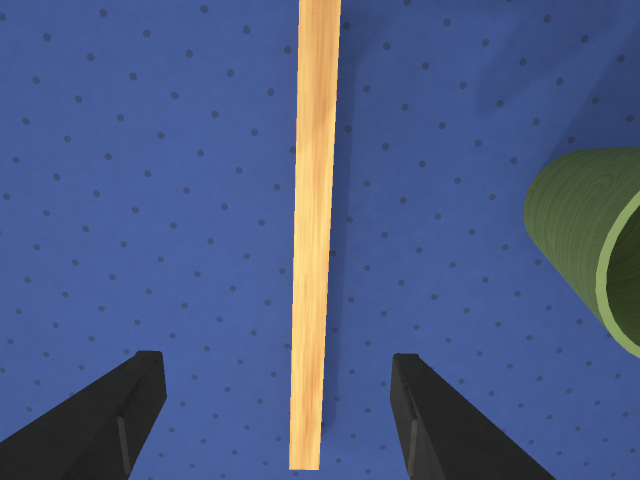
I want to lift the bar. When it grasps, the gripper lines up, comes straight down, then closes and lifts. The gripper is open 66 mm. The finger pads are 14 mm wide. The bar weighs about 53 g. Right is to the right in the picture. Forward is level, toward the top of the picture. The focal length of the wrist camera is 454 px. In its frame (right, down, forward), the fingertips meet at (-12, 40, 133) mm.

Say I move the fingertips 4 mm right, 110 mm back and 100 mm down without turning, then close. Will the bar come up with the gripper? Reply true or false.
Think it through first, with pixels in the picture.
Open fingertips: (247, 437) and (361, 438)
Their height above the table: 10 mm
Way in: clear.
The fingers overlap it by 13 mm from their tips.
Width at the pads: 16 mm
Once gripped, the pads press on it head-on.
Weight: about 53 g
Center of mass: (311, 264), 107 mm horizontally from the middle of where it's gripped
The pads can hold that.
Answer: true
